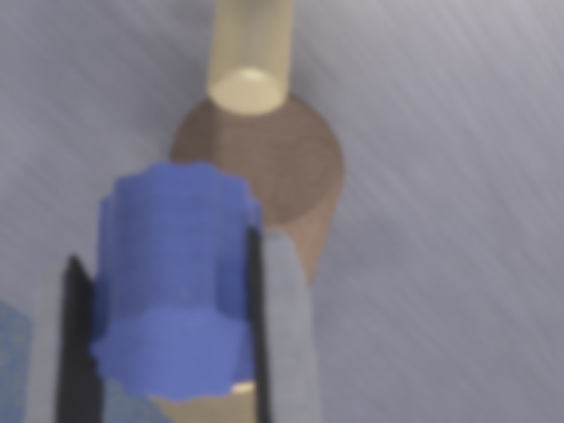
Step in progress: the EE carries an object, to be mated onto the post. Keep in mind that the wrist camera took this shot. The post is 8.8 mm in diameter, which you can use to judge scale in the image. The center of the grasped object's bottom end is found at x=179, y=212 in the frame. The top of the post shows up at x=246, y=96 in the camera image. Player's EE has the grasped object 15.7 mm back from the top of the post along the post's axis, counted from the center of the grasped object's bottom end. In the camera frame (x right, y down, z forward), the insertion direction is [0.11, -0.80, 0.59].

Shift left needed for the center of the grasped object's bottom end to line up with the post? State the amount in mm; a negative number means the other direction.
-5.7
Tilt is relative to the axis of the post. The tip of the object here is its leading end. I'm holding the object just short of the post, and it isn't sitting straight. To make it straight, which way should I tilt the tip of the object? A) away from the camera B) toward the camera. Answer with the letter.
B
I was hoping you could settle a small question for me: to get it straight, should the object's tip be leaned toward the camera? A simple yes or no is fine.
Yes
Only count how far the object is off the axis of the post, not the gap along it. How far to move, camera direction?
1.7 mm away from the camera.
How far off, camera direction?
1.7 mm too close to the camera.
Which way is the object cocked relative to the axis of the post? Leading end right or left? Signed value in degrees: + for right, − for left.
-6
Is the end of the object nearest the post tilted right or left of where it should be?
left
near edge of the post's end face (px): x=248, y=77
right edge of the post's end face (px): x=280, y=99
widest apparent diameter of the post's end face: 69 px
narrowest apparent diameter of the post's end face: 36 px
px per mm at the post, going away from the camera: 4.7
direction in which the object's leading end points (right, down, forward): [0.00, -0.68, 0.73]
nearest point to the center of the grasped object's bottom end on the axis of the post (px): x=234, y=226
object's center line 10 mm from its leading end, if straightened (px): x=168, y=305
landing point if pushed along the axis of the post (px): x=195, y=82
